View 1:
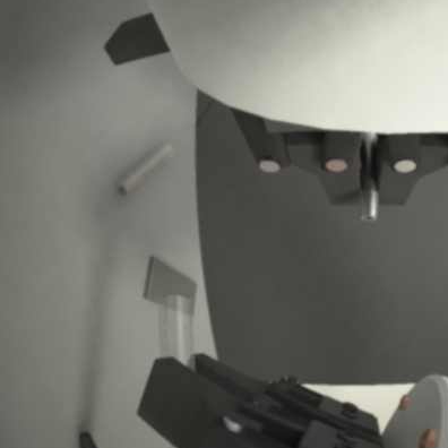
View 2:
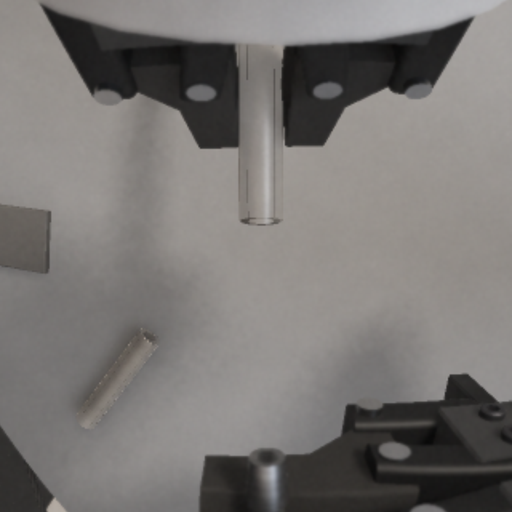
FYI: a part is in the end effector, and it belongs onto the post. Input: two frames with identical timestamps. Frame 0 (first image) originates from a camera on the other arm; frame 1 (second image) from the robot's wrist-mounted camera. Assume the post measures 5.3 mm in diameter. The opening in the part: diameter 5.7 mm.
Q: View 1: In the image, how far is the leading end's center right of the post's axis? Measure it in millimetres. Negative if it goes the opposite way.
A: -50

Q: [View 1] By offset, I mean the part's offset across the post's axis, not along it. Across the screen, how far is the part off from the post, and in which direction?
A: 50 mm to the left

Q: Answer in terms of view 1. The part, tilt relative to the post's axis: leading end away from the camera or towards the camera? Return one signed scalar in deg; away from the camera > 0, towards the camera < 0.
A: 2.3
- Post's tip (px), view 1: (368, 218)
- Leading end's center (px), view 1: (175, 296)
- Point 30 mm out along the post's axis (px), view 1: (368, 335)
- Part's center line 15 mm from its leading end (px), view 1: (176, 351)
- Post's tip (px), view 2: (267, 457)
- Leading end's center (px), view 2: (261, 221)
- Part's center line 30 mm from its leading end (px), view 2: (260, 80)
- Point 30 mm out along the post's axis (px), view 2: (264, 198)
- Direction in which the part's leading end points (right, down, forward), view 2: [0.01, 0.99, 0.11]
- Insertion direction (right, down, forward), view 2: [0.02, 1.00, 0.01]
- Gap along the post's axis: 23 mm
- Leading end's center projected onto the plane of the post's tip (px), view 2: (262, 322)
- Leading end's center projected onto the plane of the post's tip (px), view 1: (185, 217)
